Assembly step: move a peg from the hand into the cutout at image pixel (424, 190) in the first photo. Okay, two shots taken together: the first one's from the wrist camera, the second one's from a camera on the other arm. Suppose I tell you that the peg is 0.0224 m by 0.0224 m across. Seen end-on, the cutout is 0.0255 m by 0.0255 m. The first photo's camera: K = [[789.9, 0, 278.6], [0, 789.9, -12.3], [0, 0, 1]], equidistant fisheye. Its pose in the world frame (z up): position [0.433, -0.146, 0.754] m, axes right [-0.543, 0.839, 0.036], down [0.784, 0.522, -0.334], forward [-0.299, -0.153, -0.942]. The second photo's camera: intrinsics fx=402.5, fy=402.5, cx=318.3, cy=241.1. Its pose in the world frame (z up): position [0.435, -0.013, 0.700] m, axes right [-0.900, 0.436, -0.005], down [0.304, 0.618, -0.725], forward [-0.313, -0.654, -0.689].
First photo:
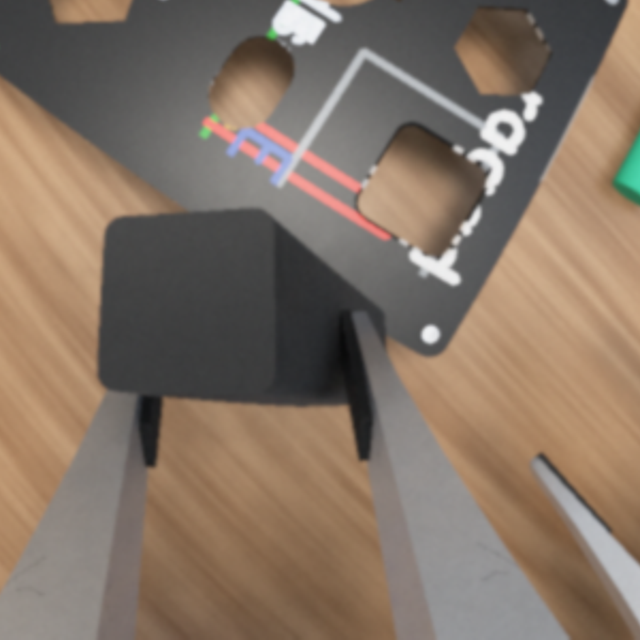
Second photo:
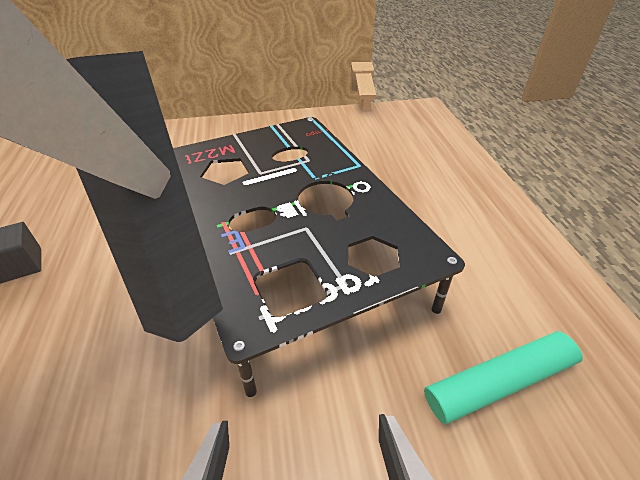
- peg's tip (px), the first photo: (337, 357)
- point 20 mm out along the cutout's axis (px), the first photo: (444, 182)
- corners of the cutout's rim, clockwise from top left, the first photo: (406, 118), (493, 172), (441, 263), (351, 207)
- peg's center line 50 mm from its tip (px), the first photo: (276, 336)
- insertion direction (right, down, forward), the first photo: [-0.04, 0.33, 0.94]
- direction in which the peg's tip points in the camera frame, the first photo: [0.27, 0.50, 0.82]
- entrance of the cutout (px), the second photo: (290, 285)
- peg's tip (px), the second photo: (184, 318)
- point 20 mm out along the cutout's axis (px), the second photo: (287, 252)
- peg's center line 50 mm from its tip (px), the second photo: (138, 193)
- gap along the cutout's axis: 6 mm
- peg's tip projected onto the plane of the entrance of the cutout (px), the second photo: (187, 328)
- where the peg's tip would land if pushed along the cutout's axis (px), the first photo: (334, 354)
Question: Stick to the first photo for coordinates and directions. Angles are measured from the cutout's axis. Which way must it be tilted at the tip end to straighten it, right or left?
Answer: left
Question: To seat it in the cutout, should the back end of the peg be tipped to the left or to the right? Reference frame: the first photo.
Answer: right
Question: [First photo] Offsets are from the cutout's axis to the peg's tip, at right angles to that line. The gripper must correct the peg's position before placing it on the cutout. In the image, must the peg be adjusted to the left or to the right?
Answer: To the right
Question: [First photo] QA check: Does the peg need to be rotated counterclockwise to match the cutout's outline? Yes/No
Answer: No
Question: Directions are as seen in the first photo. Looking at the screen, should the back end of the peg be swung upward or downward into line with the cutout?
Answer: downward
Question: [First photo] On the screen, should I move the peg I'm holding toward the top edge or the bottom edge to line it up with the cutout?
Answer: top
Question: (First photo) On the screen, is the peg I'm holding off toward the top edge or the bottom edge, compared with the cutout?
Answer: bottom
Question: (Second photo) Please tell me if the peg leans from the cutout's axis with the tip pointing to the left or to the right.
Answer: right
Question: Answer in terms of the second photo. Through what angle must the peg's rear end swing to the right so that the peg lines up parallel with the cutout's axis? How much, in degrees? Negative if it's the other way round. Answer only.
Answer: 3
